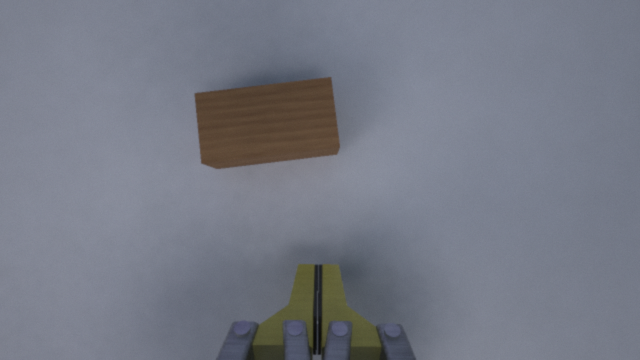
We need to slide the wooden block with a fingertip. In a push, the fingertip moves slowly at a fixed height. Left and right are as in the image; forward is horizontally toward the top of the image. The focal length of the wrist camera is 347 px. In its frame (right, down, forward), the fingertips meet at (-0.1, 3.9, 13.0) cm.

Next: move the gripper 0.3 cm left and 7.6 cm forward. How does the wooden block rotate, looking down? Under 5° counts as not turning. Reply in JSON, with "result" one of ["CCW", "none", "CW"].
{"result": "CCW"}

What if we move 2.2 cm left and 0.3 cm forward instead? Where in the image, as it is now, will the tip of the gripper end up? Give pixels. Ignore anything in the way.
(258, 274)

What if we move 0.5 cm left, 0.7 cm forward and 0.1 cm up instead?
(304, 266)
